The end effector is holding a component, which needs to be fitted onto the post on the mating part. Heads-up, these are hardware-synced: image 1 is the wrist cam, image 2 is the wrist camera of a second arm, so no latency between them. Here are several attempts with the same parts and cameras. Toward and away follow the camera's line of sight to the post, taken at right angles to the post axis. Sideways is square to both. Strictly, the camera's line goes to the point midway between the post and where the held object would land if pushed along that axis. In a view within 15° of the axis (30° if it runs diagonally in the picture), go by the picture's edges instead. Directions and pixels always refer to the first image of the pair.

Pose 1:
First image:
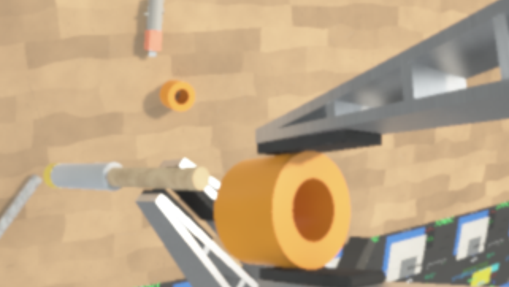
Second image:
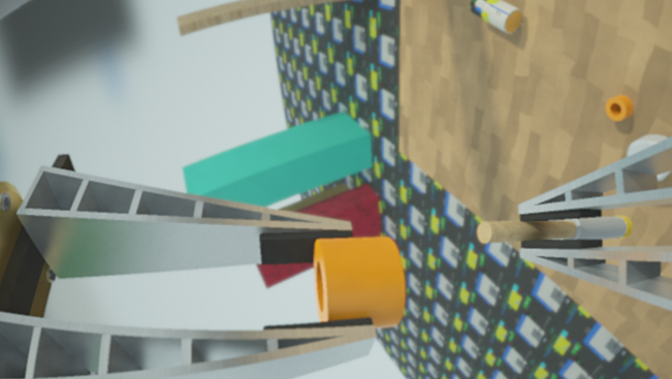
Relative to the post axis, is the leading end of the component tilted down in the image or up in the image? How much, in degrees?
down, 4°
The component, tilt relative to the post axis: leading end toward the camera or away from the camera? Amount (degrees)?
away, 7°
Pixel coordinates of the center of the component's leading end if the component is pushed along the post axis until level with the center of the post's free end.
(171, 204)
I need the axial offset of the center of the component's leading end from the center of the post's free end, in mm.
29.6 mm

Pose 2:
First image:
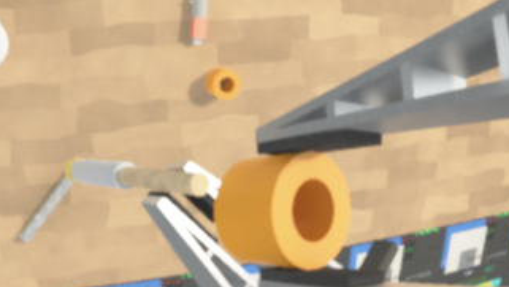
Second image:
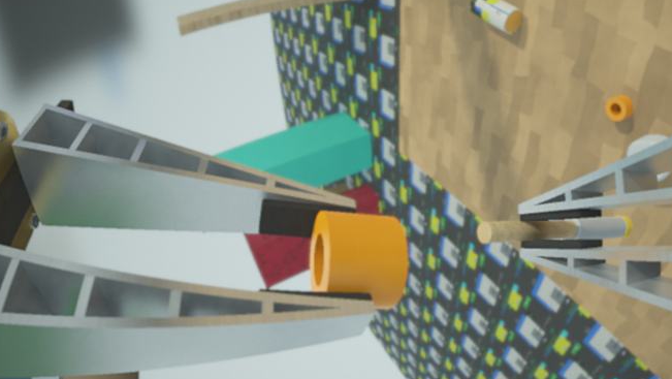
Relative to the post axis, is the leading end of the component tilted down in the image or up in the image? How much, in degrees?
down, 6°
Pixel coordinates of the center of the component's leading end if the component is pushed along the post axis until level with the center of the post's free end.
(180, 198)
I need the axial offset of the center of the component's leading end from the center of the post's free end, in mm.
30.2 mm

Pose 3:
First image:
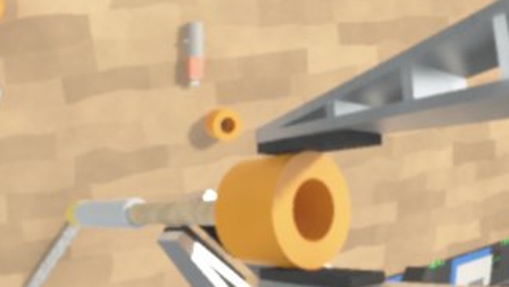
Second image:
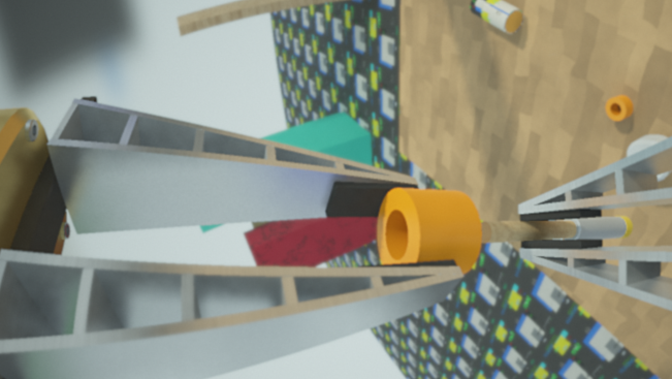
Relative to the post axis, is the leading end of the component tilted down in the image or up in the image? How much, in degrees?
0°
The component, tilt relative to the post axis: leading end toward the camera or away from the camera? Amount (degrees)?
0°
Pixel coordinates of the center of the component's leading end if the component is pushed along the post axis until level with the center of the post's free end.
(225, 212)
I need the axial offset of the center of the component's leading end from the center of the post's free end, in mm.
10.7 mm

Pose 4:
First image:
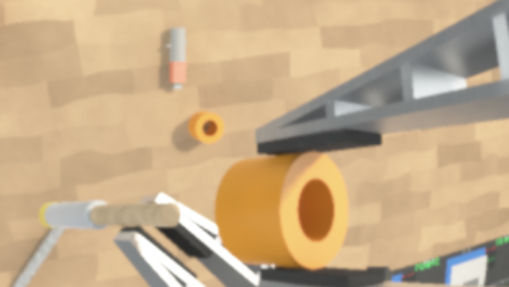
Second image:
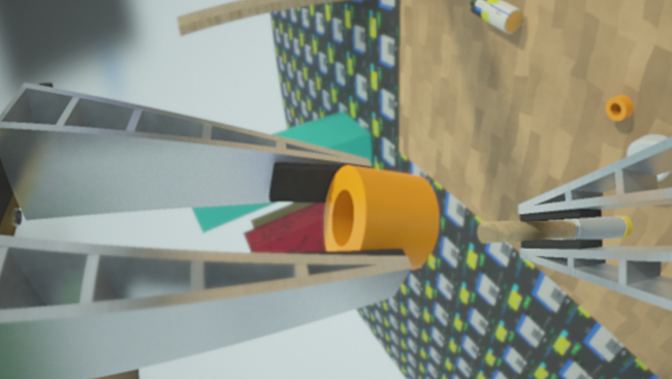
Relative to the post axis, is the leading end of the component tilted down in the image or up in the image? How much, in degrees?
0°
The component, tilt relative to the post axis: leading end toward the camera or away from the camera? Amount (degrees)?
toward, 6°
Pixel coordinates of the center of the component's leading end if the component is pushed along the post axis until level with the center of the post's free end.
(184, 212)
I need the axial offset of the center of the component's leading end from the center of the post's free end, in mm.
26.6 mm

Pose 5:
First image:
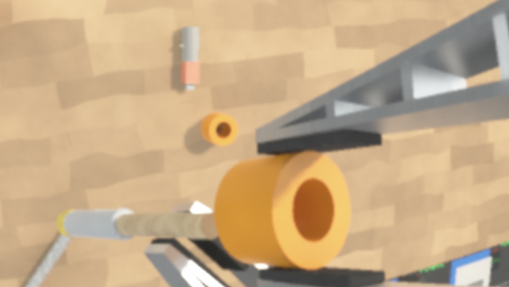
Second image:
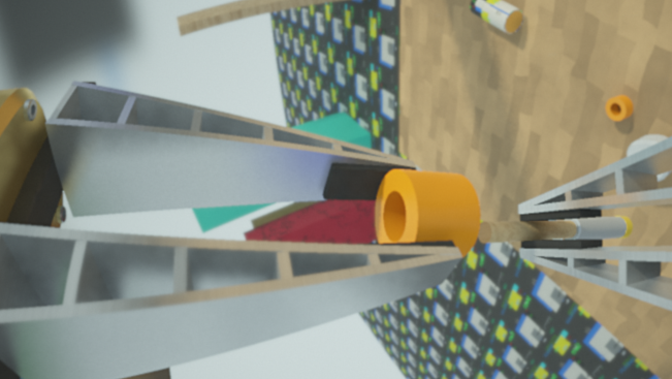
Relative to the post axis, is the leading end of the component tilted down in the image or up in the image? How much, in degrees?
0°
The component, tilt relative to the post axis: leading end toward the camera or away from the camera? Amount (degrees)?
0°
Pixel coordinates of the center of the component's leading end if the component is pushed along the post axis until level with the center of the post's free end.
(222, 212)
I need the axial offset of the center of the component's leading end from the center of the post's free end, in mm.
11.6 mm

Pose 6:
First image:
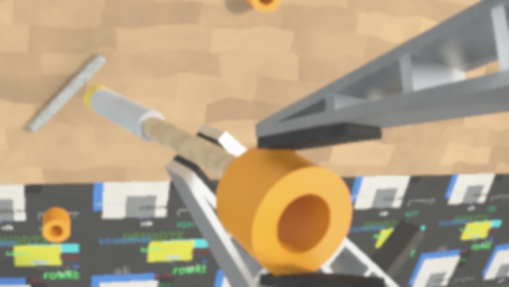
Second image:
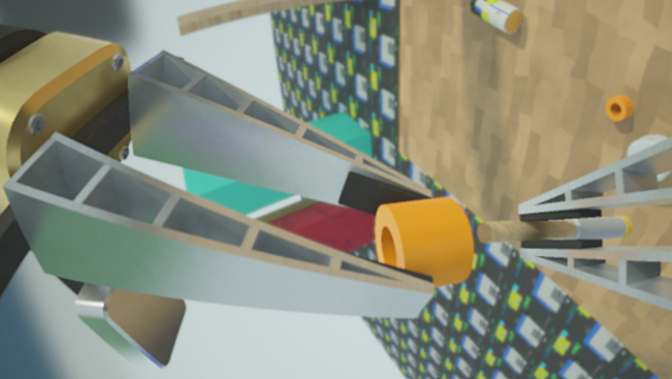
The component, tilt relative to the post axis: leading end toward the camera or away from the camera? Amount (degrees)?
away, 11°
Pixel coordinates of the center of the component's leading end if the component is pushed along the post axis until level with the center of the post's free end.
(231, 176)
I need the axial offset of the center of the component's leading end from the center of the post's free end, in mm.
12.2 mm
